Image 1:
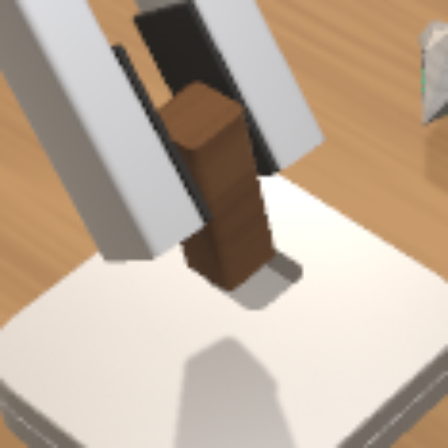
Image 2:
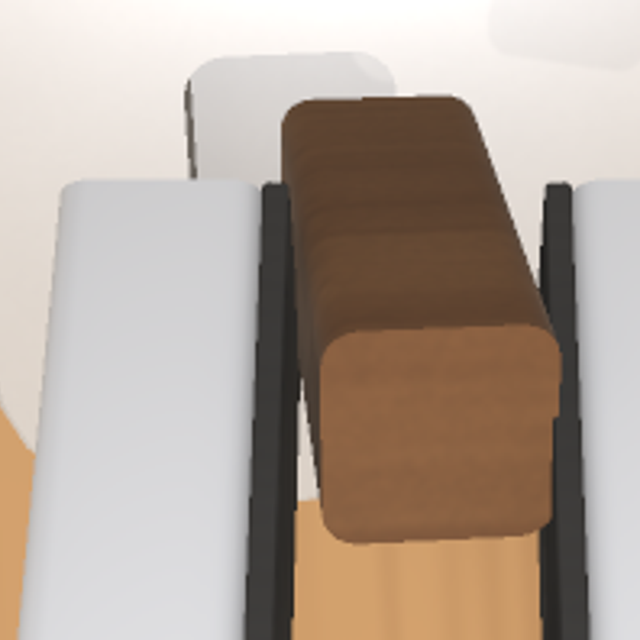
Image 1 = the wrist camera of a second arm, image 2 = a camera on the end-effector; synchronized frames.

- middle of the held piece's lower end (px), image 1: (230,257)
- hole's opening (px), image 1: (253,273)
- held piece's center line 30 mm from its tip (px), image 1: (196,122)
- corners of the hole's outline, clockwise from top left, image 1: (197,275), (251,232), (309,271), (255,315)
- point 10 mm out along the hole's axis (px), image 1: (252,232)
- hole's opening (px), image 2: (293,156)
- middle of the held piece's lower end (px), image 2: (378,188)
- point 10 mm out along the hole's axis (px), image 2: (289,201)
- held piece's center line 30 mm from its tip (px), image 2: (436,420)
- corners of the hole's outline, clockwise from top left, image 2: (181,58), (394,49), (403,252), (195,262)
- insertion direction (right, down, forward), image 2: [-0.02, -0.28, 0.96]
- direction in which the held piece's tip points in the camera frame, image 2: [-0.11, -0.39, 0.92]
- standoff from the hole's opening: 8.2 mm
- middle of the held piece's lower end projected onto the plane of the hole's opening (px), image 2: (377,152)
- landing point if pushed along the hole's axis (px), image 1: (232,291)
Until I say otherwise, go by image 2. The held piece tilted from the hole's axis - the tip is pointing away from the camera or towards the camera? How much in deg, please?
towards, 6°
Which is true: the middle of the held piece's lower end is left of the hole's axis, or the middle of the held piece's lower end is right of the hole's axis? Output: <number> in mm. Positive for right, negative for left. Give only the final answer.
5.2
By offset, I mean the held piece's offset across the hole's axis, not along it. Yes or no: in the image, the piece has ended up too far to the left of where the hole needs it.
No
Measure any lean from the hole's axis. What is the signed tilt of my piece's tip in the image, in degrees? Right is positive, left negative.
-5°
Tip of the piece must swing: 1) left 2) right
2
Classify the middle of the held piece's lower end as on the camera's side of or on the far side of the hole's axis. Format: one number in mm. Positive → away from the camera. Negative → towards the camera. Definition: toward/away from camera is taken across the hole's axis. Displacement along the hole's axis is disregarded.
-0.5
